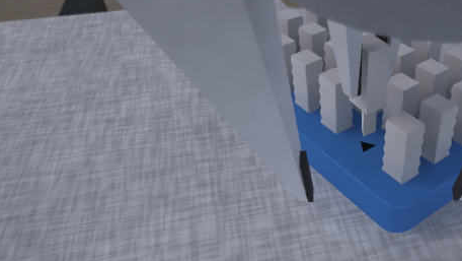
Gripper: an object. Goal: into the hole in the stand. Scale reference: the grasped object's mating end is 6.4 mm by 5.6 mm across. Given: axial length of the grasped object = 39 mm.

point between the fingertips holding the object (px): (367, 87)
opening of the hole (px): (366, 146)
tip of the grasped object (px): (366, 131)
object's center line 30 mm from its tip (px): (369, 66)
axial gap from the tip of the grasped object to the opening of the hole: 11.0 mm
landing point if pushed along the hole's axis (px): (365, 152)

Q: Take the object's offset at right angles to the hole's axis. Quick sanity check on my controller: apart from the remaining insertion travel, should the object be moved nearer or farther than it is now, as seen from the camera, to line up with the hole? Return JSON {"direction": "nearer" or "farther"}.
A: {"direction": "farther"}

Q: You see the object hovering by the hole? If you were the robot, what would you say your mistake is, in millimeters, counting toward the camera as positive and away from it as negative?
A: +4.0 mm
